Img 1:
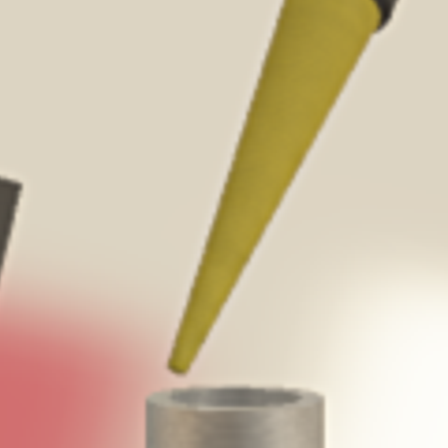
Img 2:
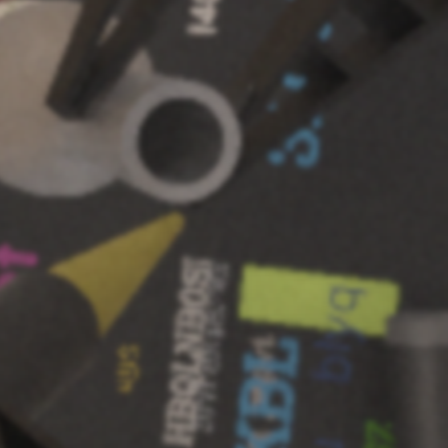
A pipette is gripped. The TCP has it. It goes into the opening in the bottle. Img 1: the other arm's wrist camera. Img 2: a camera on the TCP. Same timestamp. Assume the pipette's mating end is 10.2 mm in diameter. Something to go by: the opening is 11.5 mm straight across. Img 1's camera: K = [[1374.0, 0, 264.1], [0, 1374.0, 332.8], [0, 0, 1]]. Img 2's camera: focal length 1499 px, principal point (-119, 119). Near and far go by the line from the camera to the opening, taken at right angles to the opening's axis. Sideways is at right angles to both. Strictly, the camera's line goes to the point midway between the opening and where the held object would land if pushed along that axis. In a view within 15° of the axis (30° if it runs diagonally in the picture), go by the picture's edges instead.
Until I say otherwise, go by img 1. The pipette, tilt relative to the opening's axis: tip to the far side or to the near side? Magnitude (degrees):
near side, 26 deg

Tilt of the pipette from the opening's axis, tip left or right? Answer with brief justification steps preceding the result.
Tip at (176, 370)
30 mm back along its center line: (289, 107)
If it were straight, that would be at (174, 40)
The difference has a component of 117.2 px right
At about 10.52 px/mm, that's 117.2 / 10.52 = 11.1 mm
Its tail end leans asin(11.1 / 30) = 22° that way, so its tip points left
Final answer: left

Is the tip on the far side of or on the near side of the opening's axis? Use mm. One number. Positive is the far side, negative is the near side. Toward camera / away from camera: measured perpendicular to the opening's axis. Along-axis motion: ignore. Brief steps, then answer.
Img 1: tip at (176, 370), opening at (235, 397)
Img 2: tip at (176, 221), opening at (180, 141)
Let g be the gap along the axis, d the offset away from img 1's camera, and s the offset to the right in img 1
s ≈ -5.3 mm
In img 1 it looks 2.4 mm out along the axis: 0.99 g + 0.14 d = 2.4
In img 2 it looks 9.8 mm across the axis (down is positive): 0.96 d - 0.29 s = 9.8
Solving: g = 1.2 mm, d = 8.6 mm
Final answer: 8.6

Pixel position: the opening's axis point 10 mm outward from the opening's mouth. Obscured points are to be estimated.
(235, 281)

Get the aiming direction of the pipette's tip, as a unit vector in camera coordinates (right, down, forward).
[-0.35, 0.87, -0.35]

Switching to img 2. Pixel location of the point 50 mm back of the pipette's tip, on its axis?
(21, 345)

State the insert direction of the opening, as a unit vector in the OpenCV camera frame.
[-0.08, -0.08, 0.99]

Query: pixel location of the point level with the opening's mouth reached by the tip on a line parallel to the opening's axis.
(173, 219)

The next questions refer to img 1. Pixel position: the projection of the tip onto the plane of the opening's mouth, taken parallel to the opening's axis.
(176, 384)

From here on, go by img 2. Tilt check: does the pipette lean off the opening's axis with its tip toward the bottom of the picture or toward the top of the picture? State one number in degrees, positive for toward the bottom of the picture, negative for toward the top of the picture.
-19
